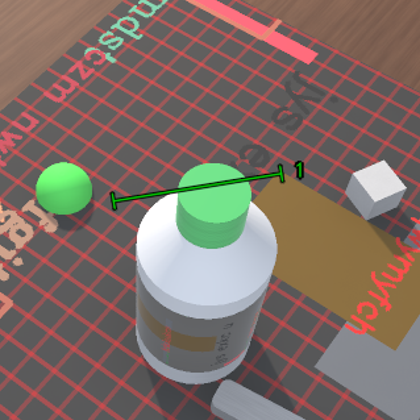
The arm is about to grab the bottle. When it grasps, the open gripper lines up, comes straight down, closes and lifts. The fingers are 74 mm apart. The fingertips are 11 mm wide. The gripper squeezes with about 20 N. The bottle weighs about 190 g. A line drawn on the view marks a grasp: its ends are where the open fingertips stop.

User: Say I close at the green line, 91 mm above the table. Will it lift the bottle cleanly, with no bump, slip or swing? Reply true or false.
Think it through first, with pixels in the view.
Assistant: Open fingertips: [113, 201] and [281, 173]
Way in: clear.
The fingers overlap it by 5 mm from their tips.
They meet a corner or a slope.
That's too steep for friction to hold.
Answer: false
